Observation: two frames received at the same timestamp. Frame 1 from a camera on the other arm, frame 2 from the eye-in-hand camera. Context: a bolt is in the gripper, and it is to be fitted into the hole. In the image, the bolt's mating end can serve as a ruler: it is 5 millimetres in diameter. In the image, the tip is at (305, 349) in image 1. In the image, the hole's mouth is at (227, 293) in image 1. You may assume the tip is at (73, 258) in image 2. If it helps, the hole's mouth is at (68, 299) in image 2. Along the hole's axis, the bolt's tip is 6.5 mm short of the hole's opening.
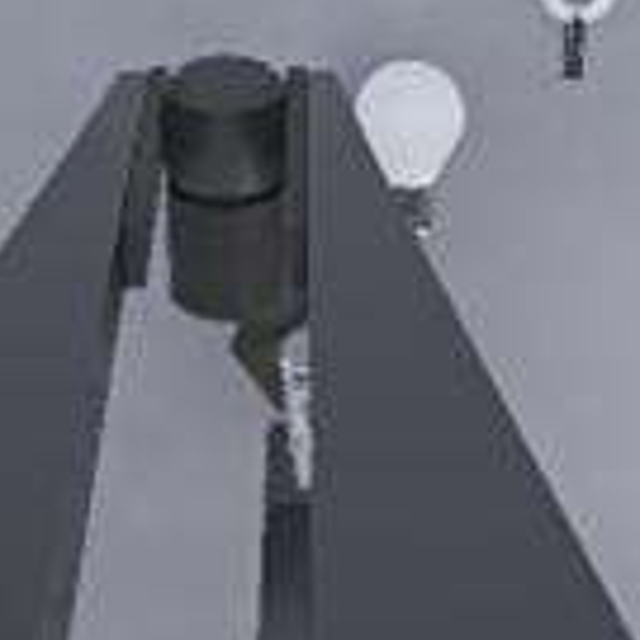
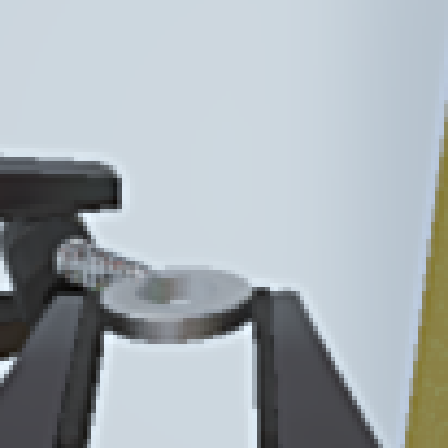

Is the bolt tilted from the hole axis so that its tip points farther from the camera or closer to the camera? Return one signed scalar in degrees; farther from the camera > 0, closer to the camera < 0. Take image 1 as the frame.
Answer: -23
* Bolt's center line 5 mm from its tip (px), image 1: (307, 378)
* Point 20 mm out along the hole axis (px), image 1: (230, 463)
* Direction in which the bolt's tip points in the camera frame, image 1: [-0.04, -0.73, -0.68]
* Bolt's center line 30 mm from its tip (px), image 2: (221, 322)
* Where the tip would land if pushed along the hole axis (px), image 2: (65, 240)
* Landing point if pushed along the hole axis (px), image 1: (305, 293)
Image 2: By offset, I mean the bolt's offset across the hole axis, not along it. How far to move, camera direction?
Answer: 7.3 mm away from the camera.
